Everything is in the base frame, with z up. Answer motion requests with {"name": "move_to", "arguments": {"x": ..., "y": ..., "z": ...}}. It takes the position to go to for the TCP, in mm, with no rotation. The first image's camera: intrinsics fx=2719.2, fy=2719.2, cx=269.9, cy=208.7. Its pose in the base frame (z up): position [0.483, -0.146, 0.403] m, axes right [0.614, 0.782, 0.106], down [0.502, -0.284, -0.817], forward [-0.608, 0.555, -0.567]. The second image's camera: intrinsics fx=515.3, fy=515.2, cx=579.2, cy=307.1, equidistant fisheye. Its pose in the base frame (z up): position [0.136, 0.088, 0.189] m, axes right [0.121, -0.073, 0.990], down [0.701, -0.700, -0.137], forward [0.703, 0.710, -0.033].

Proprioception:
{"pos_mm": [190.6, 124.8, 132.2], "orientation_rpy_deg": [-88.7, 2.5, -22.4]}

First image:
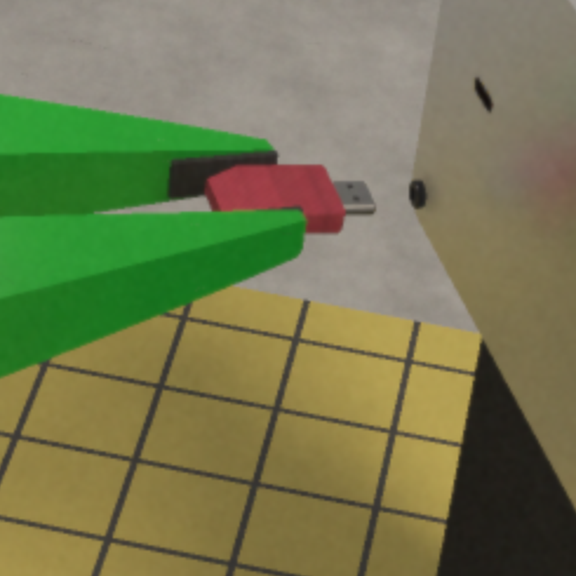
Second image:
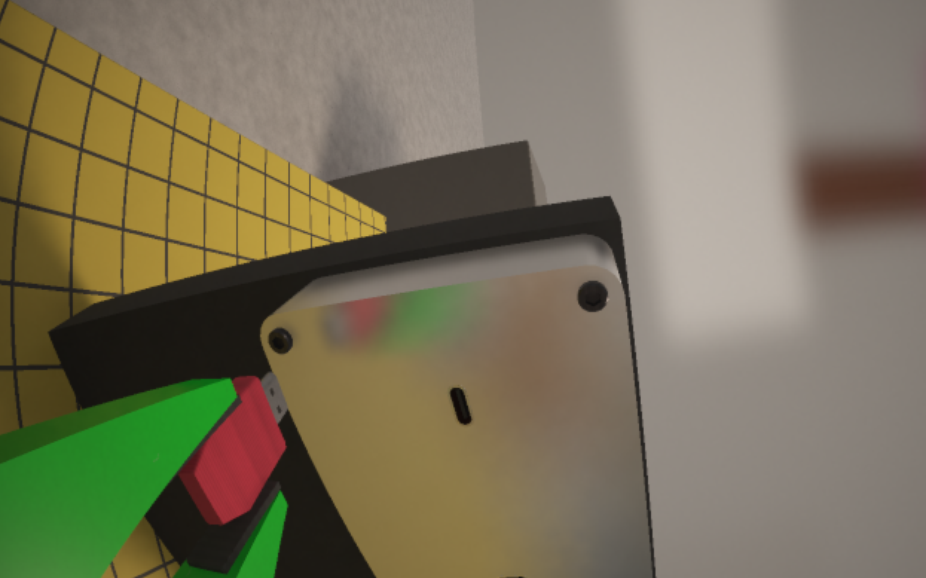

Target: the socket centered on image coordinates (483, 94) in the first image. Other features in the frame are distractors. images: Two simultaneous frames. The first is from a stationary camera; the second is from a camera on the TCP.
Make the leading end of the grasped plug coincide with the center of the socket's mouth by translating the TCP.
{"name": "move_to", "arguments": {"x": 208.1, "y": 130.8, "z": 162.2}}
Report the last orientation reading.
[-88.7, 2.5, -22.4]
